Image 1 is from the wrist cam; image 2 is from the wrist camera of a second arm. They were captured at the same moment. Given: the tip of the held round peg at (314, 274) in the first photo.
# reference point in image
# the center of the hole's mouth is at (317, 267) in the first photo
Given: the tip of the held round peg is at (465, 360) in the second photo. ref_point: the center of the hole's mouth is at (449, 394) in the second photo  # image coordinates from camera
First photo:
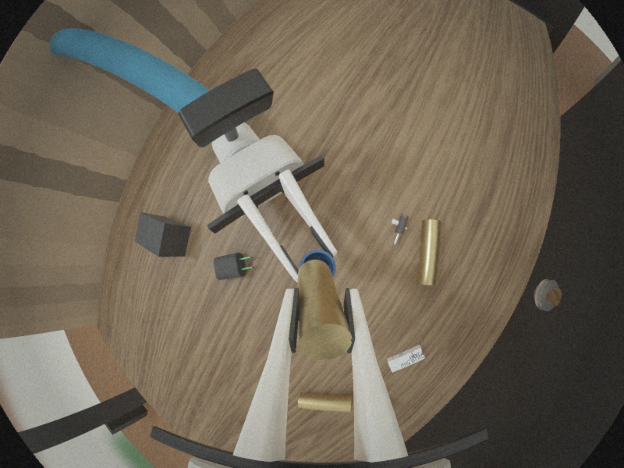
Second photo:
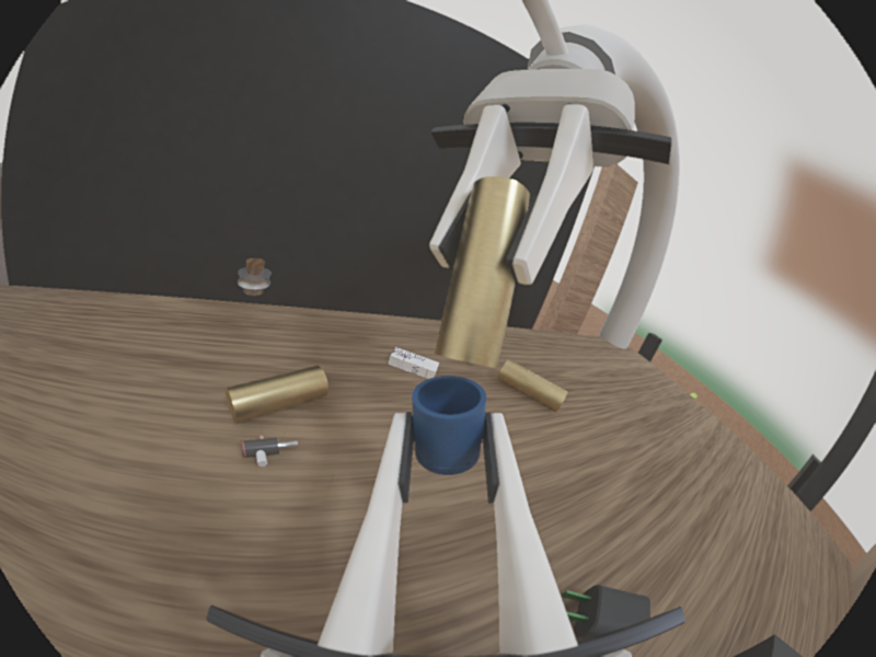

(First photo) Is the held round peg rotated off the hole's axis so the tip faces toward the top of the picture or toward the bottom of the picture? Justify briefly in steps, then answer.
Tip at (314, 274)
50 mm back along its center line: (321, 318)
If it were straight, that would be at (316, 272)
The difference has a component of 47.5 px toward the bottom of the picture
At about 2.01 px/mm, that's 47.5 / 2.01 = 23.6 mm
Its rear end leans asin(23.6 / 50) = 28° that way, so its tip points toward the top of the picture
So: up

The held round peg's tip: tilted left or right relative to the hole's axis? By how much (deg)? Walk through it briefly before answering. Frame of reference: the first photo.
Tip at (314, 274)
50 mm back along its center line: (321, 318)
If it were straight, that would be at (316, 272)
The difference has a component of 6.1 px right
At about 2.04 px/mm, that's 6.1 / 2.04 = 3.0 mm
Its rear end leans asin(3.0 / 50) = 3° that way, so its tip points left
So: left, 3 degrees

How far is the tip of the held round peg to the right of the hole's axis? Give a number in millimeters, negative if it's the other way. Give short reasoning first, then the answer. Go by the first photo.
Tip at (314, 274), hole at (317, 267)
Gap along the axis ≈ 12.9 mm
Pushed straight in, it lands at (314, 275)
Its miss has a component of 3.7 px left
Scale that way ≈ 1.31 px/mm
Offset = 3.7 / 1.31 = 2.8 mm
So: -2.8

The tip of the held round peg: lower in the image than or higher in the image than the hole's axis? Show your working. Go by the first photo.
Tip at (314, 274), hole at (317, 267)
Gap along the axis ≈ 12.9 mm
Pushed straight in, it lands at (314, 275)
Its miss has a component of 7.6 px toward the bottom of the picture
Scale that way ≈ 1.3 px/mm
Offset = 7.6 / 1.3 = 5.8 mm
So: lower

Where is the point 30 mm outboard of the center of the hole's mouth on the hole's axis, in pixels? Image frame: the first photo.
(319, 265)

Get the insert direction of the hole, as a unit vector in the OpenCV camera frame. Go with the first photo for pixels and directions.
[-0.01, 0.21, 0.98]

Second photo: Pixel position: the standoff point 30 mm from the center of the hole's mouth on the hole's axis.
(451, 319)

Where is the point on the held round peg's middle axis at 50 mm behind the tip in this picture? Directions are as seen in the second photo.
(493, 231)

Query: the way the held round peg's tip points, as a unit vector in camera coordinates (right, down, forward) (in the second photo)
[-0.22, 0.97, -0.05]

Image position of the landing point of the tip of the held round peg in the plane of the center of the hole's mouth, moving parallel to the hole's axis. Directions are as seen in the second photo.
(463, 390)
